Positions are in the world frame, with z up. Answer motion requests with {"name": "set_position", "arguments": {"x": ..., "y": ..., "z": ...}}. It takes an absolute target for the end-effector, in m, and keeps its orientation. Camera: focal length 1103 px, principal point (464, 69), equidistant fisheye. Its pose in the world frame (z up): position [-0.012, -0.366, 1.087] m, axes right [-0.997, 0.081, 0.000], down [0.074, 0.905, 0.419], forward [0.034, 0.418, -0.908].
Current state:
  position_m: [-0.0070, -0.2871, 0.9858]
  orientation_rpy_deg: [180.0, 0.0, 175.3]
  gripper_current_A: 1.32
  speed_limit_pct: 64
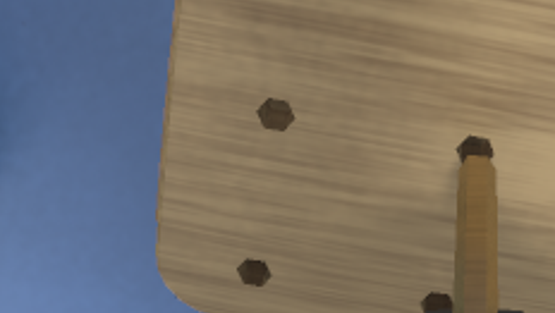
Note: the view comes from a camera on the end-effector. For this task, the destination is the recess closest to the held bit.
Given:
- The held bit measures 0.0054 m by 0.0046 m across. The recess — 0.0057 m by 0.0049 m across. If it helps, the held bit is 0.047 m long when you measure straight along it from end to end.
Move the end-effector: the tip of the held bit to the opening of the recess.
{"name": "set_position", "arguments": {"x": -0.0068, "y": -0.2878, "z": 0.9823}}
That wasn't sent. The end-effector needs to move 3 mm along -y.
{"name": "set_position", "arguments": {"x": -0.0070, "y": -0.2901, "z": 0.9858}}
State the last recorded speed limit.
64%
